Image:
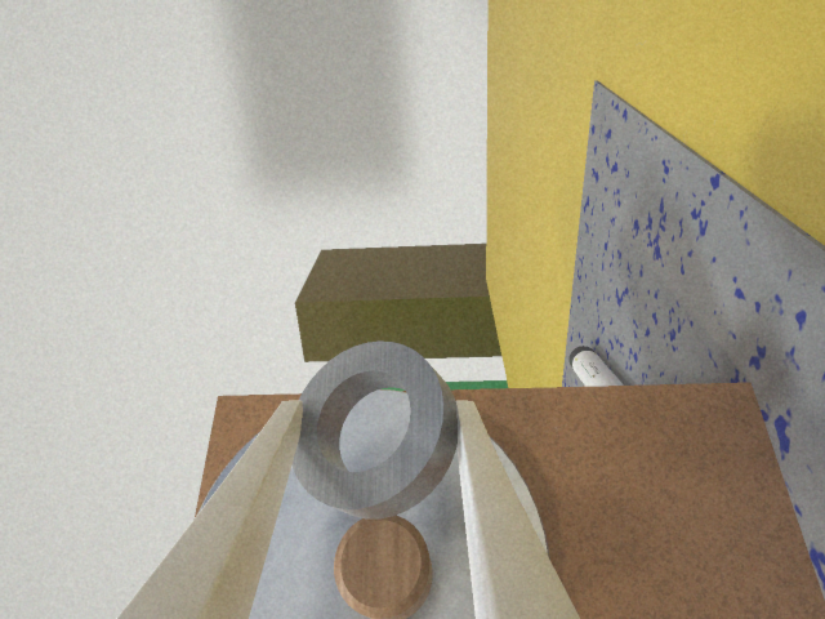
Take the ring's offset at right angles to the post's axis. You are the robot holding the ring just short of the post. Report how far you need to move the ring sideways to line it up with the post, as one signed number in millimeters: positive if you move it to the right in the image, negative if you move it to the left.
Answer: -1.3 mm

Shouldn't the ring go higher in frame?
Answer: No

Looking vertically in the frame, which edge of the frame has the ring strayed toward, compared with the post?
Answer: The top edge

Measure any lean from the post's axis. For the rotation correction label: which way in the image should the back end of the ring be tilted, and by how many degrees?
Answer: Right, 20°

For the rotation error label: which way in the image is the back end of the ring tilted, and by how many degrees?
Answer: Left, 20°

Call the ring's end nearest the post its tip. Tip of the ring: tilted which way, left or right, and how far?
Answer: 20° to the right
